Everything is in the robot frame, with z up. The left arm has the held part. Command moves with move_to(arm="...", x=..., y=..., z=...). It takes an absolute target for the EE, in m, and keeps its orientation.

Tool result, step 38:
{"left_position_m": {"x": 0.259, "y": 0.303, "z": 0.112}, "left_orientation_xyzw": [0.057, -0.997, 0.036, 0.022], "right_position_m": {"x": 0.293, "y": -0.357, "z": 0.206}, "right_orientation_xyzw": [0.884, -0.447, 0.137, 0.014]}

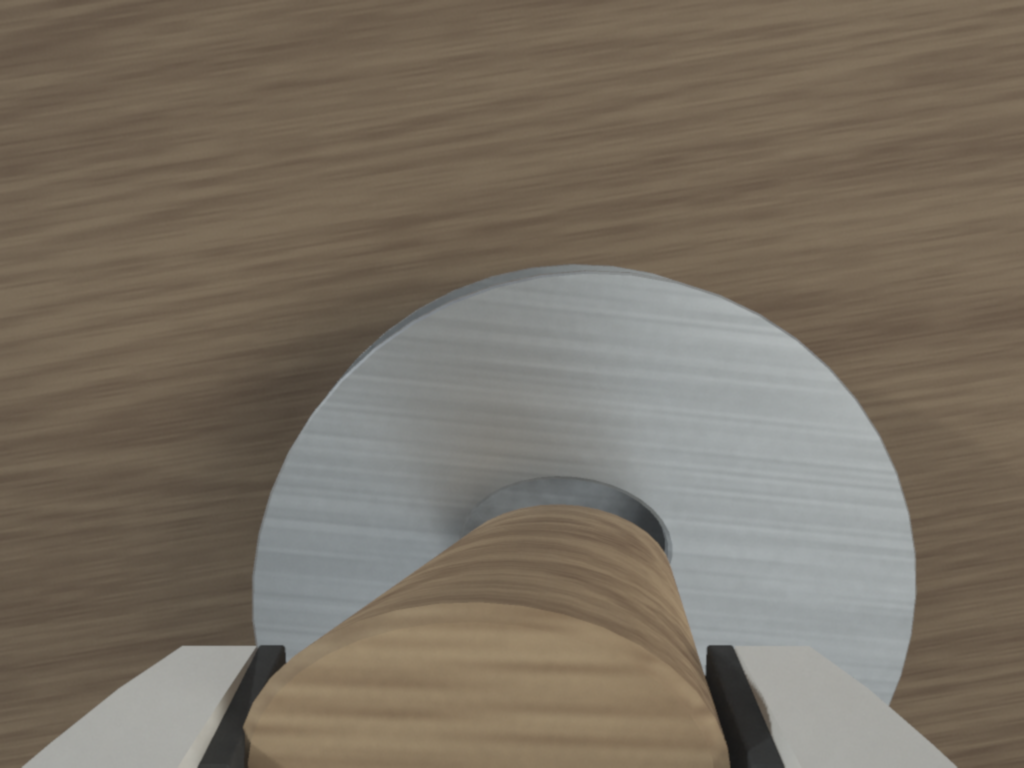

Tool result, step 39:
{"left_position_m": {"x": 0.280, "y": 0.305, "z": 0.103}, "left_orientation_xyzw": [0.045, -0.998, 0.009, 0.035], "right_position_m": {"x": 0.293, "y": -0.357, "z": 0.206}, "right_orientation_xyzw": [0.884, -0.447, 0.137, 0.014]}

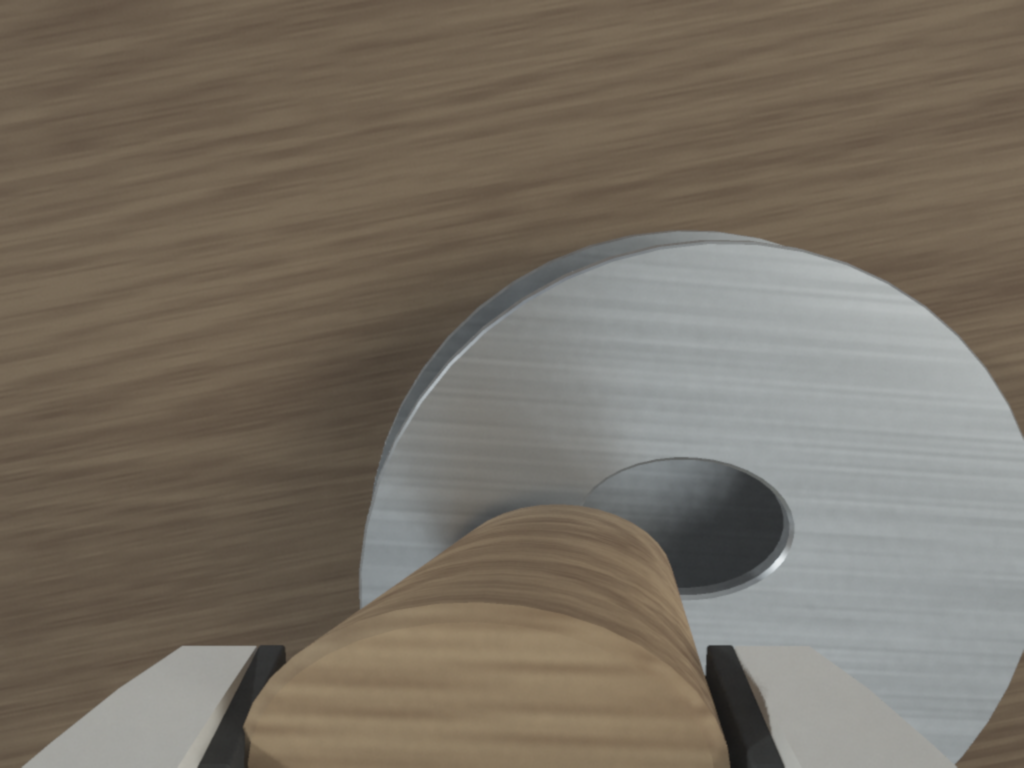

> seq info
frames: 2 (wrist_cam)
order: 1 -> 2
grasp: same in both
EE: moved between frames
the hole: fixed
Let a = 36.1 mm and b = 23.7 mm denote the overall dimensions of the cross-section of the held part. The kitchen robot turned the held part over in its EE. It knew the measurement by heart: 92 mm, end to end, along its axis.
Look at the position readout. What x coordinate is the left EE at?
0.280 m
